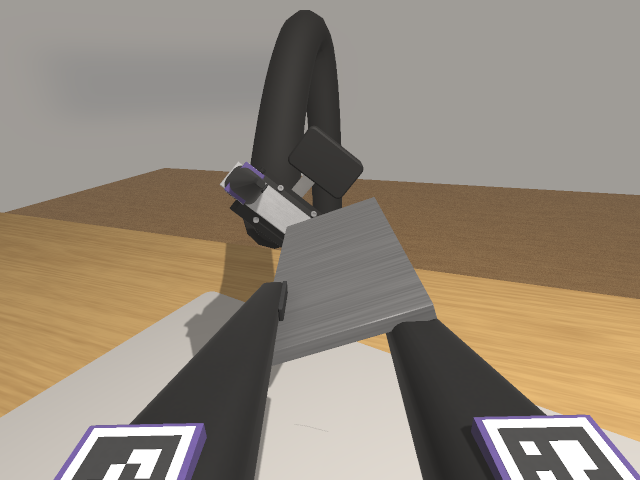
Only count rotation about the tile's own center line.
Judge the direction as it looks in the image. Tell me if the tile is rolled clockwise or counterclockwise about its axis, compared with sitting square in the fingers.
Counterclockwise
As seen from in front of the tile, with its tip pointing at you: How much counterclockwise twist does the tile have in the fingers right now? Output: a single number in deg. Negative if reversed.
-18
